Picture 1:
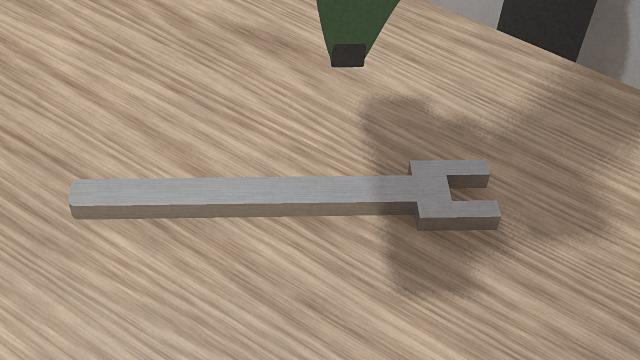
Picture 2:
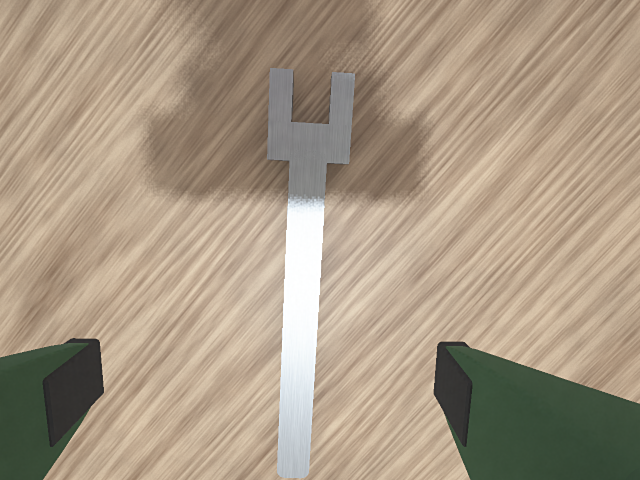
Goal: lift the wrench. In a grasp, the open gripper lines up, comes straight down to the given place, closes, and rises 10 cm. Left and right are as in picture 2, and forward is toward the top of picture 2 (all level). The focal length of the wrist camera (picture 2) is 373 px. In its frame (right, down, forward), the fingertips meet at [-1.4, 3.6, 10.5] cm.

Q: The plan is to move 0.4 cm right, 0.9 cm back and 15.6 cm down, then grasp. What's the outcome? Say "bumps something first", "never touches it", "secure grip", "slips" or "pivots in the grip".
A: secure grip
